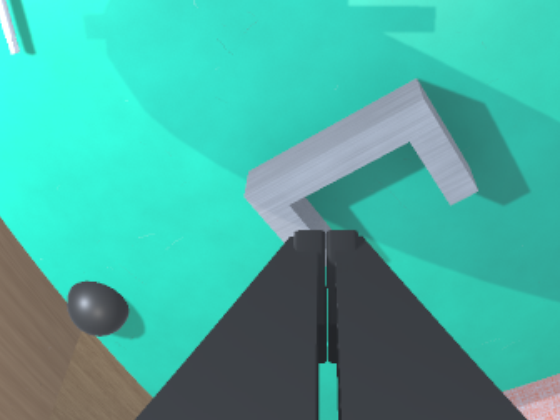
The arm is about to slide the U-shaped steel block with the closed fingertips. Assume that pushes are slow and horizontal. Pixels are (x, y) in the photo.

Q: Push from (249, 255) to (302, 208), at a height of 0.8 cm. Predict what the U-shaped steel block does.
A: It slides along with almost no turn.
